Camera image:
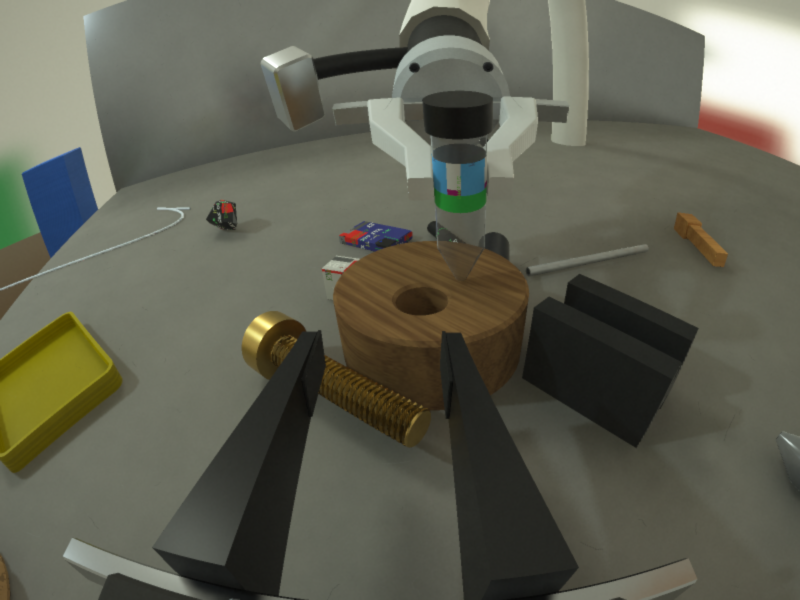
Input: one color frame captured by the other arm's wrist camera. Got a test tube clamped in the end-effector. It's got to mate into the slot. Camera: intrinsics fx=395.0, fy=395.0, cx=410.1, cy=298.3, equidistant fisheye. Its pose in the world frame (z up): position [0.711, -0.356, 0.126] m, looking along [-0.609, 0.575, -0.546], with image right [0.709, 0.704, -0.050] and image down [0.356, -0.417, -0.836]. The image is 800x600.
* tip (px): [461, 277]
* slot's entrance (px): [421, 298]
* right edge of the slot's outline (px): [448, 297]
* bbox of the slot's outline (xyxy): [395, 284, 448, 313]
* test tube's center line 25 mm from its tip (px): [460, 230]
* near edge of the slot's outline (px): [420, 313]
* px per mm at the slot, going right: 2.4
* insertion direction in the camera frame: [0.05, 0.84, 0.55]
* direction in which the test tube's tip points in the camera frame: [0.08, 0.73, 0.68]
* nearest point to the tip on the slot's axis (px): [421, 293]
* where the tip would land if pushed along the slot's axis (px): [461, 281]

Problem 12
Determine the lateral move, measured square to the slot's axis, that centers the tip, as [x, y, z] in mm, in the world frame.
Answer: [-4.2, -21.0, 0.0]

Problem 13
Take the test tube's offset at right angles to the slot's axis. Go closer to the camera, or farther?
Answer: Closer.

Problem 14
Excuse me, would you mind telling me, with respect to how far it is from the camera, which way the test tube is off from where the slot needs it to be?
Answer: Too far from the camera

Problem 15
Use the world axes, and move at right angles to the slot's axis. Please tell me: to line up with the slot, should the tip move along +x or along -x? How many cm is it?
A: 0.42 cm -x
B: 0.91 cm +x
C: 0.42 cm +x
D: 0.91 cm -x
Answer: A

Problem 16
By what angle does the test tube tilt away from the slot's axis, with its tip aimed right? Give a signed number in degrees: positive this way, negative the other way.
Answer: 1

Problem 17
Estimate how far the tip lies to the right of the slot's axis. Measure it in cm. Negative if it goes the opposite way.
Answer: 1.70

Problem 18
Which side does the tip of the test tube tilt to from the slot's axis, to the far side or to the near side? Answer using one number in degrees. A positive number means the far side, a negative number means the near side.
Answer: 10

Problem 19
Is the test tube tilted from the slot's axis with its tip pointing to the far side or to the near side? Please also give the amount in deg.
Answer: 10° to the far side

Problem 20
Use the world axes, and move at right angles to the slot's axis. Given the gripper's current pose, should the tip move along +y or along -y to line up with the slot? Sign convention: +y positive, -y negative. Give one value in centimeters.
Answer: -2.10

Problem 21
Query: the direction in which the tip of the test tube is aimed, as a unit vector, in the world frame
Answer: [-0.10, 0.15, -0.98]
